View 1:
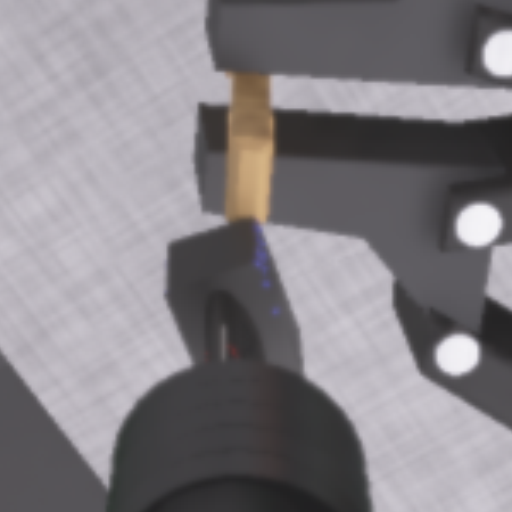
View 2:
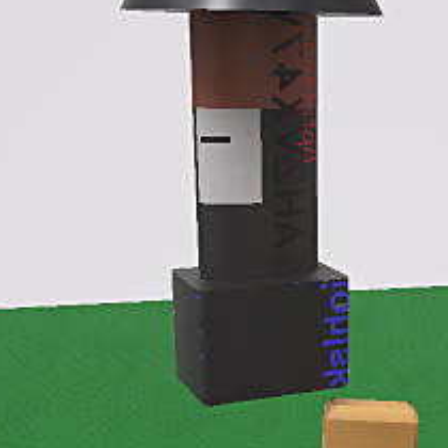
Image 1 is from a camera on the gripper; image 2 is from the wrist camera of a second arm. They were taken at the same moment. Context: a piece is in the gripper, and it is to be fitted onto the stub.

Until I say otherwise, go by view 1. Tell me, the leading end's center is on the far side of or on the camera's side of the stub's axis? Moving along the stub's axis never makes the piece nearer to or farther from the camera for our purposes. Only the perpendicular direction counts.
far side
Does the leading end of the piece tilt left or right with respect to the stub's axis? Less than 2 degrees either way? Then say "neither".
neither
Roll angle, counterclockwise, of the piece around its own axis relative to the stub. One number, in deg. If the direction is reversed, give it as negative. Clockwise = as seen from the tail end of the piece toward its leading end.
23
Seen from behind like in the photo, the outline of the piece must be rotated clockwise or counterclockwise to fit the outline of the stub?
clockwise
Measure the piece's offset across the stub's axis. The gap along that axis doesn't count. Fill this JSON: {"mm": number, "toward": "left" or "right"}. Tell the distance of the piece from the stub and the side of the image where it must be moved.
{"mm": 1.1, "toward": "right"}
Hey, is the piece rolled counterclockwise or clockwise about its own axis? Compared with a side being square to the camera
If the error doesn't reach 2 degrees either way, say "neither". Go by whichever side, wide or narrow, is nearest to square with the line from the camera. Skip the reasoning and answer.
counterclockwise
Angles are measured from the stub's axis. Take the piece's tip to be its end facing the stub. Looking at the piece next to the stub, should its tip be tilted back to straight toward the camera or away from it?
Its tip should be tilted back away from the camera.
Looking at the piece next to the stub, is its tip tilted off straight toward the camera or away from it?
Its tip is tilted off toward the camera.
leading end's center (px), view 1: (234,288)
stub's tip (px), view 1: (248,184)
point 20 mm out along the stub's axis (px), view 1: (248,274)
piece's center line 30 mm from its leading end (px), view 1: (239,475)
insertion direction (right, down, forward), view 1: [-0.01, -0.38, 0.92]
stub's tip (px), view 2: (371,403)
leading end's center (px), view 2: (261,382)
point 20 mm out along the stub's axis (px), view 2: (388,172)
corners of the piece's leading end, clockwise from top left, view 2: (174,377), (312,359), (350,387), (203,408)
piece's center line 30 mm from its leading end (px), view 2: (254,16)
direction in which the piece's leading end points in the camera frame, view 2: [-0.02, 0.95, 0.33]
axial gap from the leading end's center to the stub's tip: 1.3 mm
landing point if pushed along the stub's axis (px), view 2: (261,395)
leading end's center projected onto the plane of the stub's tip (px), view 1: (234,282)
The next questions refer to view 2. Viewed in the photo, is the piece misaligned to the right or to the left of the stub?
Left
